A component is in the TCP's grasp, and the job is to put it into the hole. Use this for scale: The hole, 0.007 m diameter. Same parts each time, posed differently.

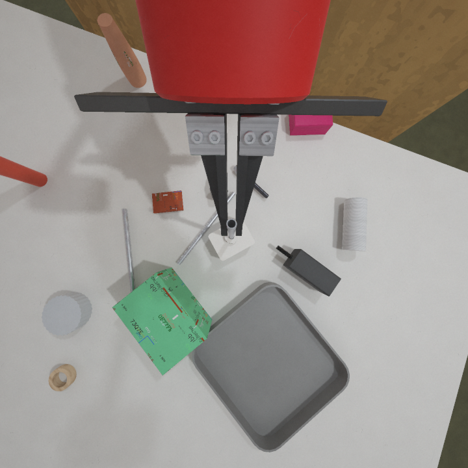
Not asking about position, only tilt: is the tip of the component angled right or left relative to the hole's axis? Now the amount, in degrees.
0°
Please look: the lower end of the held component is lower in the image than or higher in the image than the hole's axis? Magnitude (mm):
higher, 0.1 mm
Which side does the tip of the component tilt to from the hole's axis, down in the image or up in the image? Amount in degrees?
0°
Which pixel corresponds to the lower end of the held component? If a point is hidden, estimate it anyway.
(231, 236)
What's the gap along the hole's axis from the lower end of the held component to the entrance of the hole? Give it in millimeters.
Hard to tell from nearly end-on: roughly 0 to 5 mm. A look from the side would settle it.

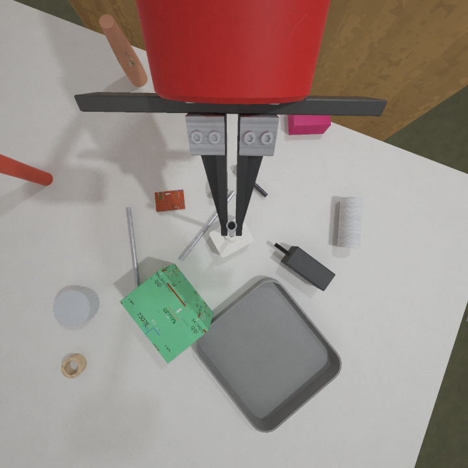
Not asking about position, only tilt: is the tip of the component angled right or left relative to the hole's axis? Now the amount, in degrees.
0°
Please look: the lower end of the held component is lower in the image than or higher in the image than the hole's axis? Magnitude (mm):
0.0 mm
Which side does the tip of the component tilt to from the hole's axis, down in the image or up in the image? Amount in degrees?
0°
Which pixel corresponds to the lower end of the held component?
(231, 234)
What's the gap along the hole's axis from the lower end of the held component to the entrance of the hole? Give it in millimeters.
Hard to tell from nearly end-on: roughly 0 to 16 mm. A look from the side would settle it.
